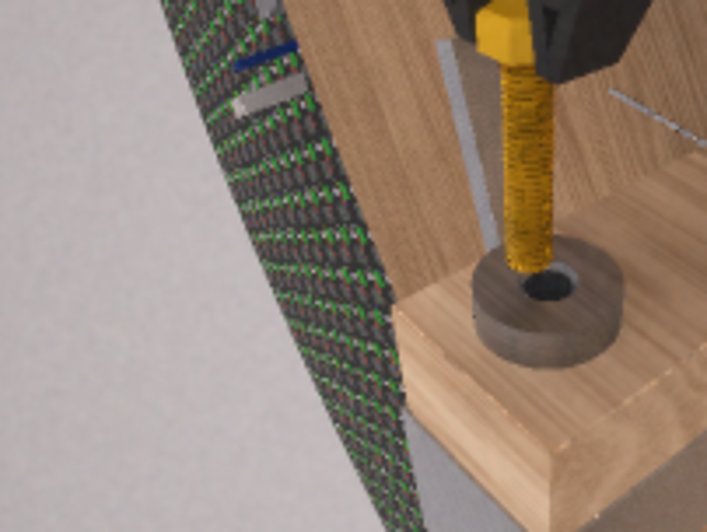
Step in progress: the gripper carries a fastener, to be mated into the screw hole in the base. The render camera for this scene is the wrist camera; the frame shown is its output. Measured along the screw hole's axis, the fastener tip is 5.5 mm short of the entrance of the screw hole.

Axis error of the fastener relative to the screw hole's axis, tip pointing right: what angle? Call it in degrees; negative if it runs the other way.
0

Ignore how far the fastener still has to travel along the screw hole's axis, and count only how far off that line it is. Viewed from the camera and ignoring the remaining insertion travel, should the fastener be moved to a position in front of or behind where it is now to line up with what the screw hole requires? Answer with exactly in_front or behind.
behind

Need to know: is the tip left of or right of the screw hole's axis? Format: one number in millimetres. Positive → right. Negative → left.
-2.4

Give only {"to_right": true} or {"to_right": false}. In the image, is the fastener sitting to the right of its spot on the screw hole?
{"to_right": false}
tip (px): [529, 260]
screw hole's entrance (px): [548, 280]
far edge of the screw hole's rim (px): [547, 265]
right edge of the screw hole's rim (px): [572, 280]
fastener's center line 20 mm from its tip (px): [528, 115]
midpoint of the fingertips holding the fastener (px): [534, 48]
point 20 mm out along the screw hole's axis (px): [549, 149]
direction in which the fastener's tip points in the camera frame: [0.00, 0.77, 0.64]
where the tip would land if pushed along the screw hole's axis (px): [529, 293]
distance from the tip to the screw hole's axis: 3.5 mm
